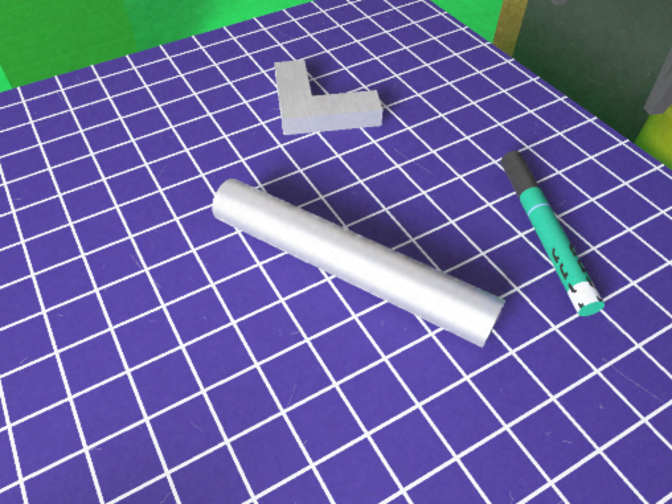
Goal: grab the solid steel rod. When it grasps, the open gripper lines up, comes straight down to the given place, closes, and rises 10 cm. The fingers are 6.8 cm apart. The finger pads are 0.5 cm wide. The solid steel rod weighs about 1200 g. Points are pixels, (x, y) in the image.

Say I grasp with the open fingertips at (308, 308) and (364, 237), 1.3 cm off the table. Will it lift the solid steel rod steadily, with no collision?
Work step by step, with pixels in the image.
Way in: clear.
The fingers overlap it by 1.8 cm from their tips.
Width at the pads: 3.0 cm
Once gripped, the pads press on it head-on.
Weight: about 1200 g
Center of mass: (347, 255), 0.1 cm horizontally from the middle of where it's gripped
The pads can hold that.
Answer: Yes
